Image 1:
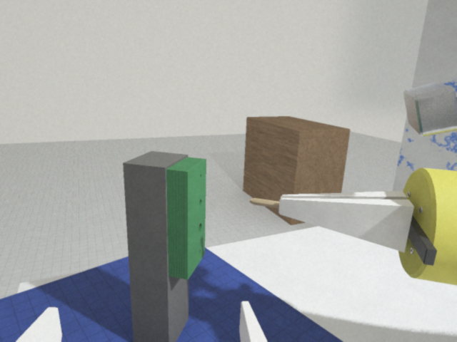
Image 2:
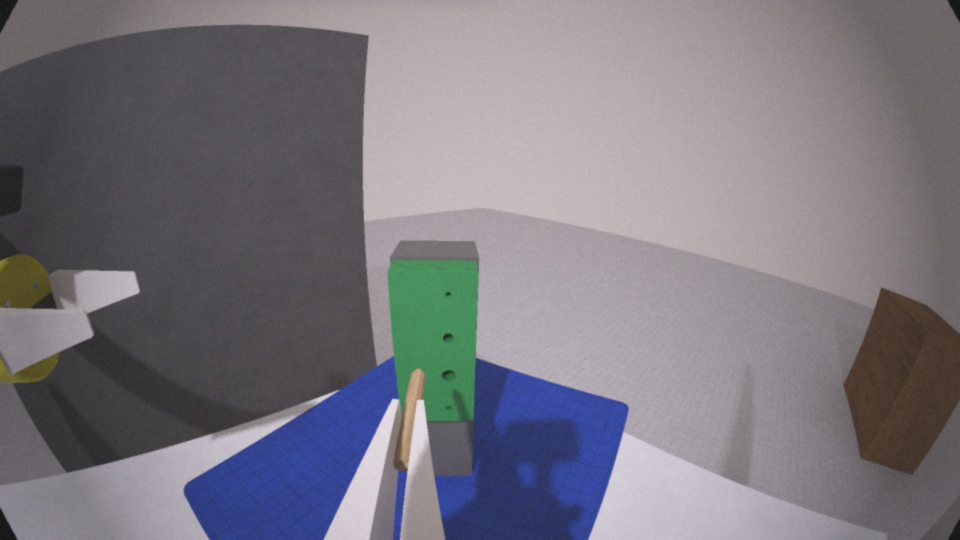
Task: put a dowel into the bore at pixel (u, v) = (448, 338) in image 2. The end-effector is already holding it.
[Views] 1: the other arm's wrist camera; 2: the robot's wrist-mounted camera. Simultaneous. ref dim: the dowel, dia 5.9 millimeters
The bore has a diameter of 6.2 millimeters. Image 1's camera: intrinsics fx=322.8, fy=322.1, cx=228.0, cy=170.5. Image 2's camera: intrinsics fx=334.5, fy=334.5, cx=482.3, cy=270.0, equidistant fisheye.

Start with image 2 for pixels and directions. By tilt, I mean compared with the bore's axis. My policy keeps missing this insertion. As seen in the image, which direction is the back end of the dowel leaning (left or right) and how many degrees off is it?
Left, 2 degrees
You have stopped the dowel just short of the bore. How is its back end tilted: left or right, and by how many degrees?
Left, 2°
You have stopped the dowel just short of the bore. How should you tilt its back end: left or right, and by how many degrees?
Right, 2°
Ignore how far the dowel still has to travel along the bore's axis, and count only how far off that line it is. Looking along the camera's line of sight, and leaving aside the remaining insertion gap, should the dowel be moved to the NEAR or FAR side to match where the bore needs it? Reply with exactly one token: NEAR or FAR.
FAR
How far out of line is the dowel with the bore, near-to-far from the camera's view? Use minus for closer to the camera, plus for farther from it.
-12 mm
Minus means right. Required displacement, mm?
-13 mm
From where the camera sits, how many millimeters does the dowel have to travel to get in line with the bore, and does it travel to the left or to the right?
13 mm, to the right
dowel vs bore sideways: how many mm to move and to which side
13 mm, right
